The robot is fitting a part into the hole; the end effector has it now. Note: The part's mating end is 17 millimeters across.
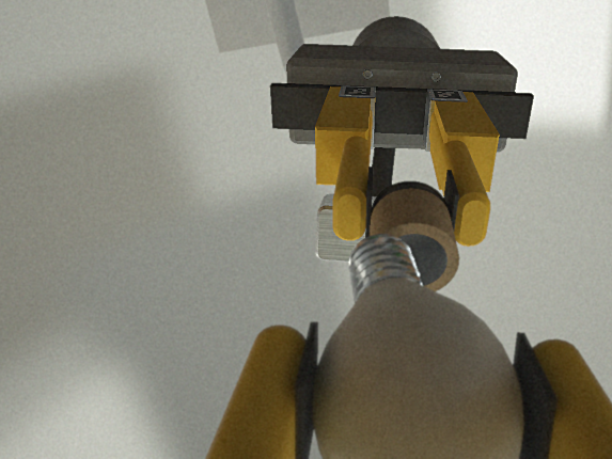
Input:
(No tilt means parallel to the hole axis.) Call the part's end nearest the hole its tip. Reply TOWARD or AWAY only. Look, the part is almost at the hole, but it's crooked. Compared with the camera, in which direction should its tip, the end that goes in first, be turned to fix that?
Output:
AWAY
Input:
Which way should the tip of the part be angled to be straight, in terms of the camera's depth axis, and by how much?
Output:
Away from the camera, 2°
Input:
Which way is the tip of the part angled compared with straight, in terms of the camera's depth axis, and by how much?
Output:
Toward the camera, 2°
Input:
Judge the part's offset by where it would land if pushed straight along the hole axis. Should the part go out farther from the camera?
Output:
Yes
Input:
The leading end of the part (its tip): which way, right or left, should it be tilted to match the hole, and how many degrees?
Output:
Right, 10°
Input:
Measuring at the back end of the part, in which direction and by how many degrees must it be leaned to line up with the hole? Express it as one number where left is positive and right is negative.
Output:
+10°
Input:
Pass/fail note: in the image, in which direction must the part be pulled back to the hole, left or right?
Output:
Right
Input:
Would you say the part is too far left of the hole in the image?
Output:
Yes
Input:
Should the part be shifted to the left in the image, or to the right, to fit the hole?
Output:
It should be shifted to the right.
